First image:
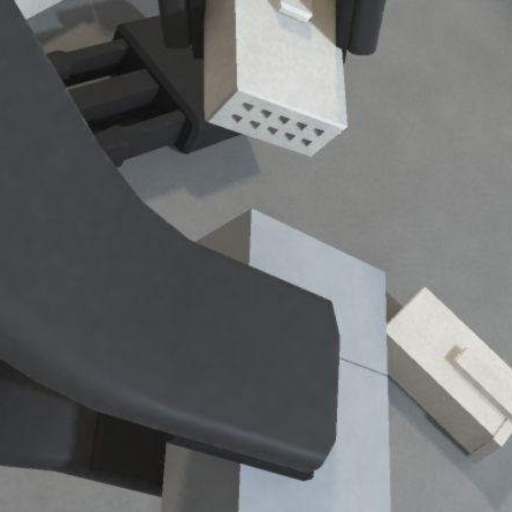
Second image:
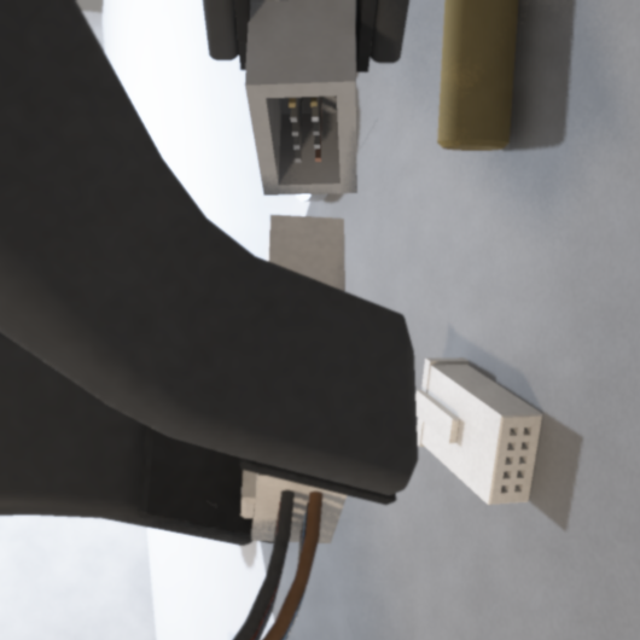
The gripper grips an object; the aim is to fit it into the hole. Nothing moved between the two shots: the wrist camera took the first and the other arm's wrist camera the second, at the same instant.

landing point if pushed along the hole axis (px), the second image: (303, 132)
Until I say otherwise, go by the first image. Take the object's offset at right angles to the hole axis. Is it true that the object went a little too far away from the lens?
No
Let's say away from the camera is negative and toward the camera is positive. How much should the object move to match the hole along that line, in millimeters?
-1 mm
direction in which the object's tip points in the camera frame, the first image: [0.02, 0.94, -0.34]
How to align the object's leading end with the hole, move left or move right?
right
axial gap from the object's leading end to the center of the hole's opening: 0.017 m
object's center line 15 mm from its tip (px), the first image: (272, 23)
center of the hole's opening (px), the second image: (305, 143)
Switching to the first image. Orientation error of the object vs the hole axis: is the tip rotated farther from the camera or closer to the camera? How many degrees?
farther, 2 degrees
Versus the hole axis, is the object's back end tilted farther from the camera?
no
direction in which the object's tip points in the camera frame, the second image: [0.02, -0.87, 0.50]
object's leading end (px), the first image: (276, 125)
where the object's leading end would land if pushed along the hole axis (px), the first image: (272, 255)
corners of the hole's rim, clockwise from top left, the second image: (265, 98), (336, 95), (340, 183), (278, 185)
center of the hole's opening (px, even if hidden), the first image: (284, 261)
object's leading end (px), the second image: (301, 259)
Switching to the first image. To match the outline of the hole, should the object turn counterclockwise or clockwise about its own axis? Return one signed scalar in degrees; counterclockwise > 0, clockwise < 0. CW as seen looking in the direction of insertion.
+8
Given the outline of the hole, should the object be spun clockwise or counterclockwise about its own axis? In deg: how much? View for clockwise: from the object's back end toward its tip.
counterclockwise, 8 degrees
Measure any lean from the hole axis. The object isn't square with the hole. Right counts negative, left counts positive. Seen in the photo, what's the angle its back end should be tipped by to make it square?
-4°
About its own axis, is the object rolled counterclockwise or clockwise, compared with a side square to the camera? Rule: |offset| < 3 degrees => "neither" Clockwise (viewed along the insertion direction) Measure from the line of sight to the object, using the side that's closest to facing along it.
counterclockwise
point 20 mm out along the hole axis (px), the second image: (302, 289)
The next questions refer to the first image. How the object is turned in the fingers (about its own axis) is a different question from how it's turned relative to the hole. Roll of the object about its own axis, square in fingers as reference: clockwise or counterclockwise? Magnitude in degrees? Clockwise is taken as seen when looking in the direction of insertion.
counterclockwise, 32 degrees
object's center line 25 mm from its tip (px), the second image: (298, 473)
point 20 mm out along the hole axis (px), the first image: (288, 114)
